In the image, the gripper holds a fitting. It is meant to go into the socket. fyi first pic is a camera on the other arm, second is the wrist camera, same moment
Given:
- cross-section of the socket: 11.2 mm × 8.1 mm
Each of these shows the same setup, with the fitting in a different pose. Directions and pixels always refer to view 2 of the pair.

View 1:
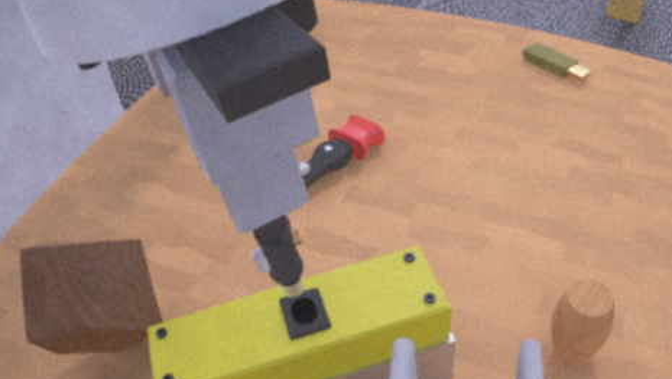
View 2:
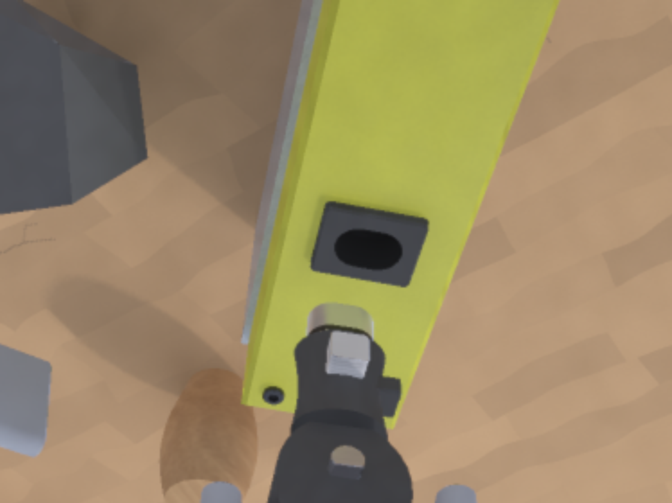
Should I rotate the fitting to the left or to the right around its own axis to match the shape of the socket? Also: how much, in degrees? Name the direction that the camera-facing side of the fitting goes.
1° right
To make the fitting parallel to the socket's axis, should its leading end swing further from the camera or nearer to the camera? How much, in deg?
3° nearer
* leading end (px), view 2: (340, 320)
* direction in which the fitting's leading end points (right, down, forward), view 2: [0.04, -0.72, 0.69]

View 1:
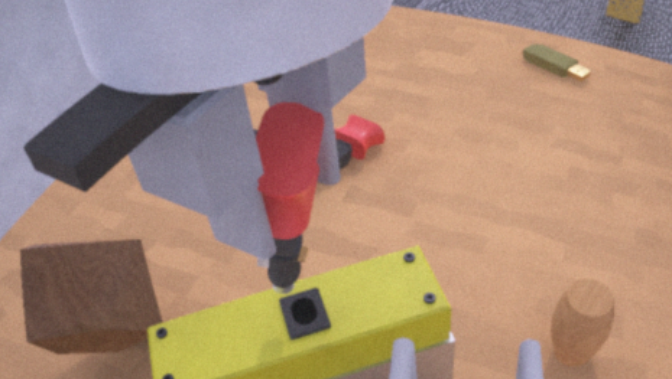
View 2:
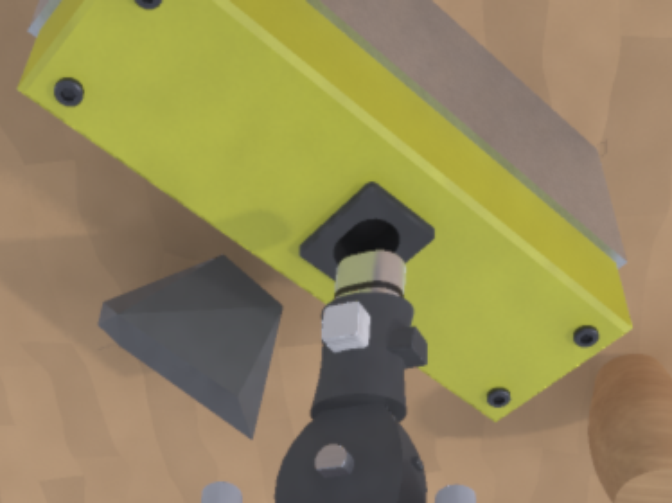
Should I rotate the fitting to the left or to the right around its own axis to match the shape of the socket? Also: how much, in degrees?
23° left
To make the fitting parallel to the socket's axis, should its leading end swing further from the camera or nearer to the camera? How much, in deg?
16° further
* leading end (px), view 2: (371, 266)
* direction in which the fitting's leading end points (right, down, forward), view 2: [0.11, -0.88, 0.46]

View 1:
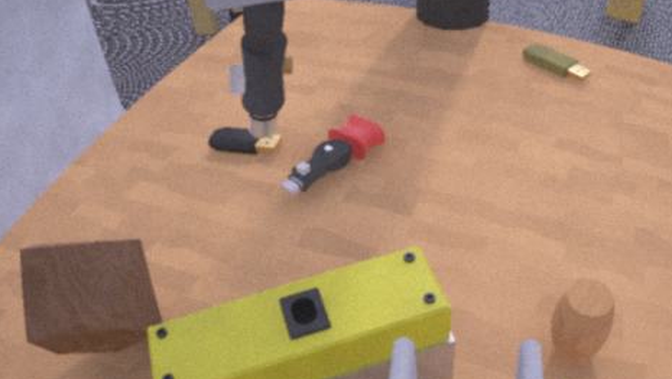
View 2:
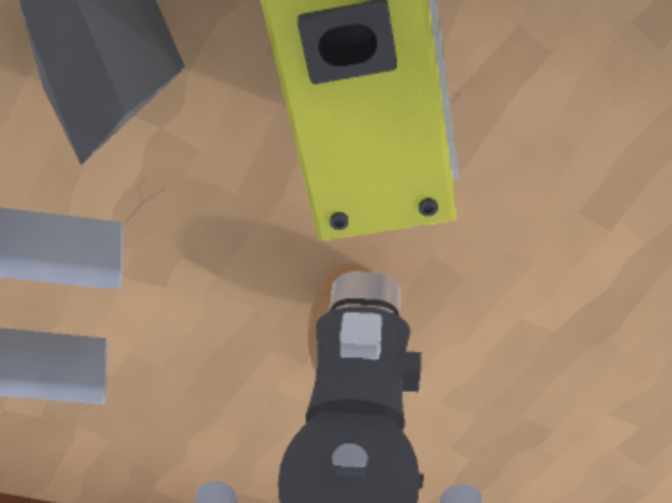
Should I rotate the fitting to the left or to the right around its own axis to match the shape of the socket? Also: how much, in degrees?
11° left
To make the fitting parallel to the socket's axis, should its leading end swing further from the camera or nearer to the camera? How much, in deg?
10° further
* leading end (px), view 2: (366, 287)
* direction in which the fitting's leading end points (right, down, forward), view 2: [0.11, -0.82, 0.56]

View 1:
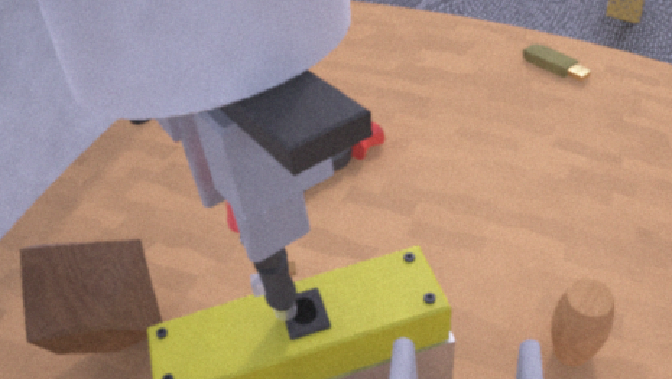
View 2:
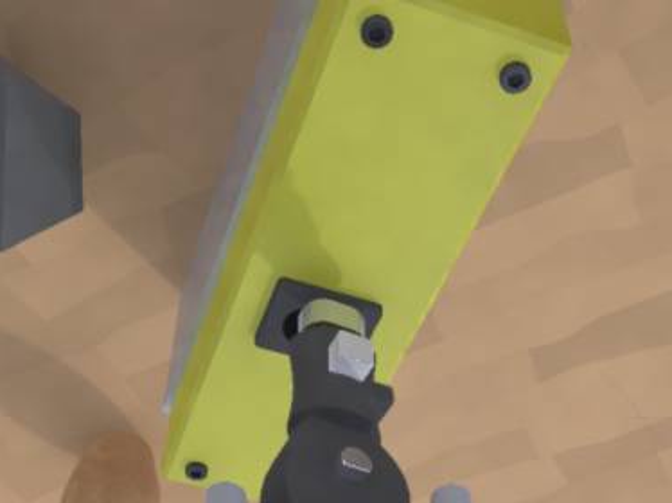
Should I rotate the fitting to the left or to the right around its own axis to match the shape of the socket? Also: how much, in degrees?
6° left
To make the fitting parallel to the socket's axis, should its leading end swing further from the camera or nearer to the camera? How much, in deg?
0°
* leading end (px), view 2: (331, 318)
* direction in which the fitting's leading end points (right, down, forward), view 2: [0.02, -0.73, 0.69]

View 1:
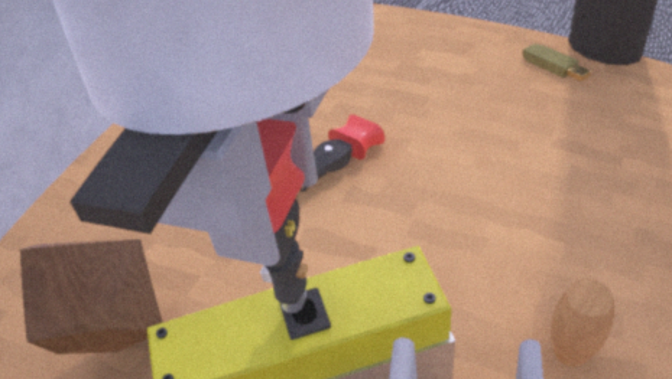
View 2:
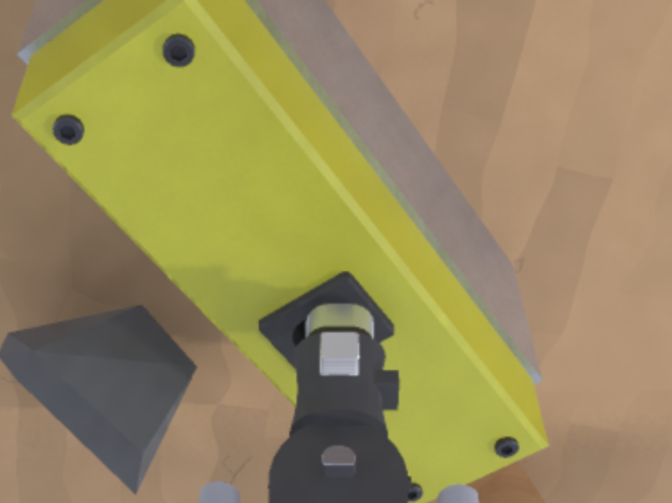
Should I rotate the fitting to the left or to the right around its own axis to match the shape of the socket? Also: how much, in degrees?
34° left
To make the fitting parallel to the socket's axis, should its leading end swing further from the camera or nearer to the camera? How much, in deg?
2° further
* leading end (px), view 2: (339, 320)
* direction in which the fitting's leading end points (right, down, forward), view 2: [0.04, -0.72, 0.69]
